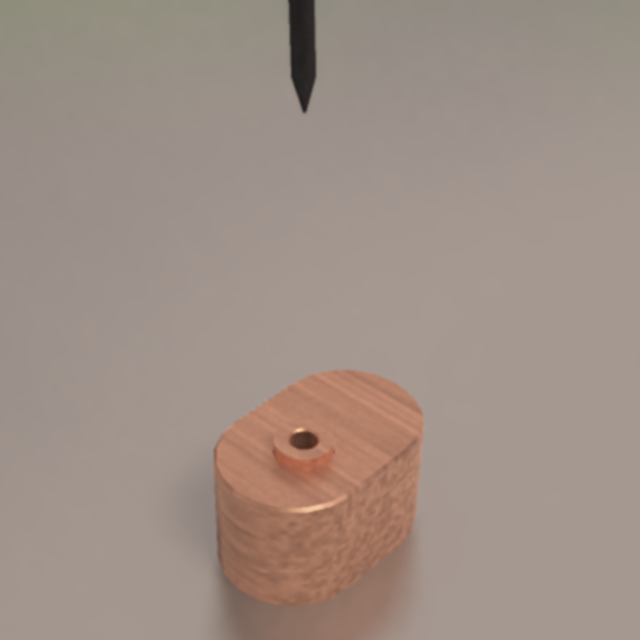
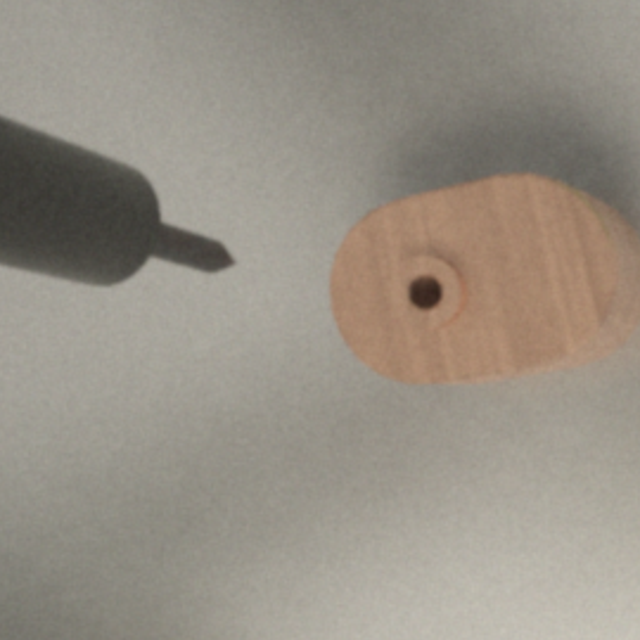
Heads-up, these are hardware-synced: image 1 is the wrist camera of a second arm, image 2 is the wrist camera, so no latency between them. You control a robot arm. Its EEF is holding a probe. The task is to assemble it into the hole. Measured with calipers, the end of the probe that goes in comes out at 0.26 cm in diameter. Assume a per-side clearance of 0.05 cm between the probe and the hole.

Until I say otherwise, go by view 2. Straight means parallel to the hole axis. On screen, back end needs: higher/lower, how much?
Lower, 4°

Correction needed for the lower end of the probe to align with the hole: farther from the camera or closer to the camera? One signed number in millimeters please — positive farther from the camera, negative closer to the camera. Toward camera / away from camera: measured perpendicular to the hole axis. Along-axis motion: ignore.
-0.4
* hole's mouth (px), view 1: (303, 439)
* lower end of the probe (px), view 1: (304, 112)
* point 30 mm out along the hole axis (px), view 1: (306, 229)
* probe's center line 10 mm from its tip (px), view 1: (302, 15)
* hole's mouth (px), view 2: (424, 292)
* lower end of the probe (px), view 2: (233, 263)
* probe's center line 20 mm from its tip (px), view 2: (101, 222)
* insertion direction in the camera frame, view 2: [0.55, 0.14, 0.83]
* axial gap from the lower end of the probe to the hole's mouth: 44.0 mm
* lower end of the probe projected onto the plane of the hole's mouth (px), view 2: (420, 291)
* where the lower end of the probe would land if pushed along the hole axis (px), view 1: (301, 440)

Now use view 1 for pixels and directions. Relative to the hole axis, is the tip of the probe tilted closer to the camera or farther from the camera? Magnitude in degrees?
3° closer

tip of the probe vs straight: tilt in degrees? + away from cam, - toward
-3°
